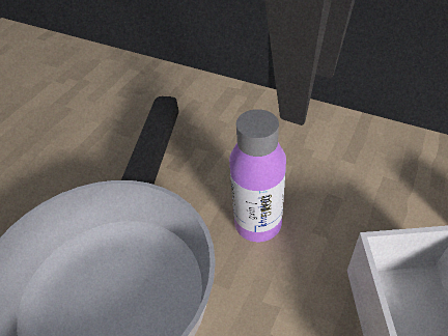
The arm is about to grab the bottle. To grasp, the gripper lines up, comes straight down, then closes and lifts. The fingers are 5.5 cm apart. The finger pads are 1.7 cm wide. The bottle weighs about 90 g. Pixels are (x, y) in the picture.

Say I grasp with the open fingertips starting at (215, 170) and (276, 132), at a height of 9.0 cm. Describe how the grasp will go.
It's held firmly, and lifts cleanly.
